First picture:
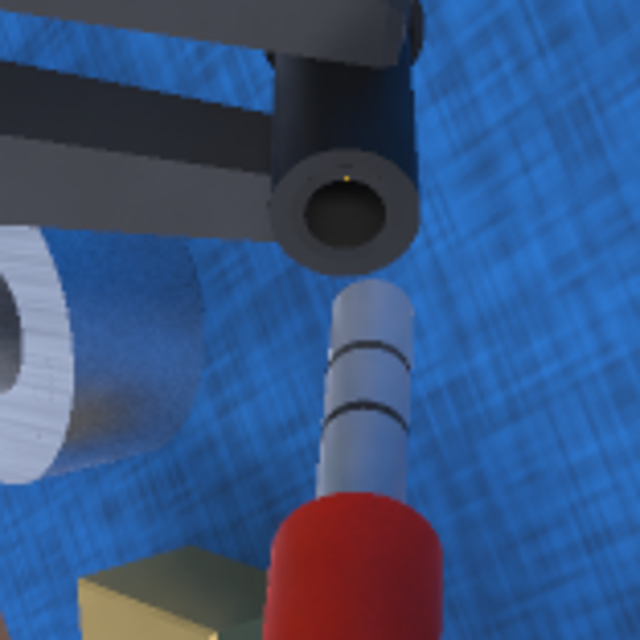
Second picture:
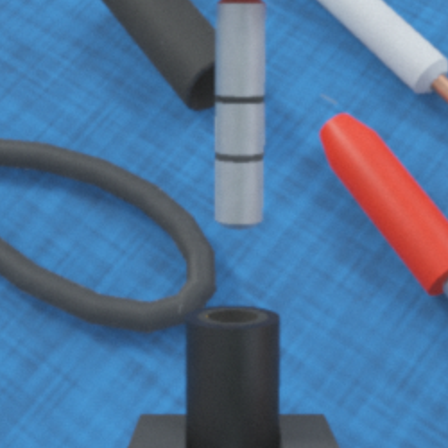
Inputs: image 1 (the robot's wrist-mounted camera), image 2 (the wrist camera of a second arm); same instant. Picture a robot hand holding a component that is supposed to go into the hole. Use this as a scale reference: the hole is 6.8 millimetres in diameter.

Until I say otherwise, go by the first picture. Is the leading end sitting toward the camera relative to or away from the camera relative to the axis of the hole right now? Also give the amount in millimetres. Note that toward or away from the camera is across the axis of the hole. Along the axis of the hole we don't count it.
away, 1.1 mm
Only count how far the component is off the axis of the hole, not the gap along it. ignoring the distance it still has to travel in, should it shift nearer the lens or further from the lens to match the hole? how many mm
nearer the lens, 1.1 mm
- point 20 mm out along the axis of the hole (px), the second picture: [233, 165]
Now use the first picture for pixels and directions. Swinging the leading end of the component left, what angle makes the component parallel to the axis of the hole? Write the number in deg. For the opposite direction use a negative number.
+3
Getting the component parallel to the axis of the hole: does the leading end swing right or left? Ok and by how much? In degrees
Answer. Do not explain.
left, 3°
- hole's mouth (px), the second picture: [232, 316]
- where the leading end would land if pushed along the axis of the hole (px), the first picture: [370, 224]
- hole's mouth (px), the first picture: [345, 214]
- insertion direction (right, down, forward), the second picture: [0.00, 0.99, 0.11]
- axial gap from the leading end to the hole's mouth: 11.7 mm
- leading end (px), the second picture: [238, 226]
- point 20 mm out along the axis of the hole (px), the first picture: [347, 357]
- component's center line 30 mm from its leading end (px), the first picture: [357, 558]
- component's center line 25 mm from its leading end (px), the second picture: [240, 35]
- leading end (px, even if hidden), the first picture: [373, 305]
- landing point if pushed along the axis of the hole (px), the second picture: [238, 312]
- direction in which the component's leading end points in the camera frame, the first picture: [0.03, -0.56, 0.83]
